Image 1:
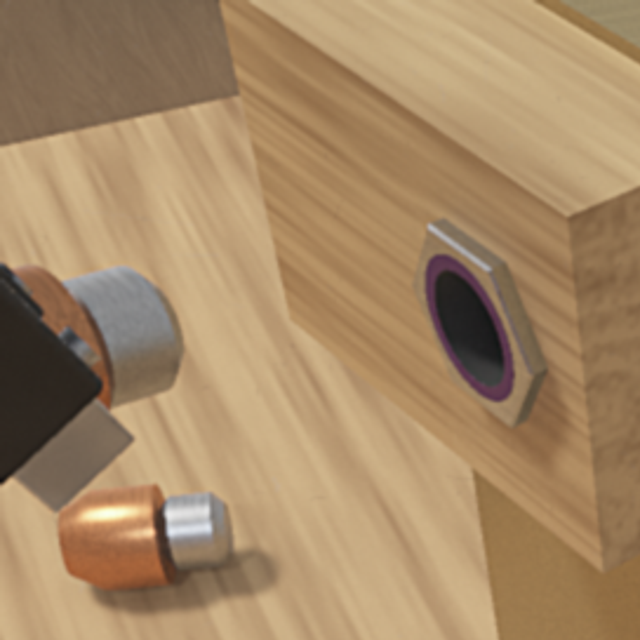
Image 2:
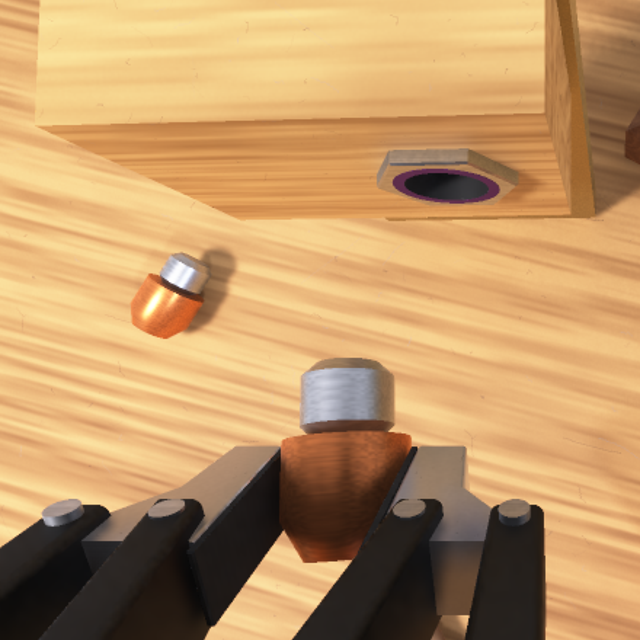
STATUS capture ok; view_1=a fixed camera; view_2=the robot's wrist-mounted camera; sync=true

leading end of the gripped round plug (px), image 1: [158, 325]
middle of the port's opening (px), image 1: [469, 329]
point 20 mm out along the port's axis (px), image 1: [343, 385]
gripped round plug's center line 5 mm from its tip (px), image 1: [123, 335]
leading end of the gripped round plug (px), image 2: [348, 364]
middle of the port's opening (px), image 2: [447, 187]
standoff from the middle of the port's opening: 36.1 mm
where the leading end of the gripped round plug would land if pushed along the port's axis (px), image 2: [352, 174]
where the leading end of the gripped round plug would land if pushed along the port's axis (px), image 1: [394, 228]

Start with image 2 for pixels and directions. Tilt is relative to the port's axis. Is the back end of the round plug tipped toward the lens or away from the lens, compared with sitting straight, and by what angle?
Toward the lens, 11°

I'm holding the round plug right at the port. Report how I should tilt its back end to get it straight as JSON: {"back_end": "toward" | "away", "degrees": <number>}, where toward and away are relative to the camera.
{"back_end": "away", "degrees": 11}

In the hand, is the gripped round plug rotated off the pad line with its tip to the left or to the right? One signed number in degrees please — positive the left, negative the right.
4

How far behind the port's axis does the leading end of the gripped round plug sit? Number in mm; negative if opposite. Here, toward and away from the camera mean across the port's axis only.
-2.2

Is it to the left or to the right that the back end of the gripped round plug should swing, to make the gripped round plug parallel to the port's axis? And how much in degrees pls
left, 2°

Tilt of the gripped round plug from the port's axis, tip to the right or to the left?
left
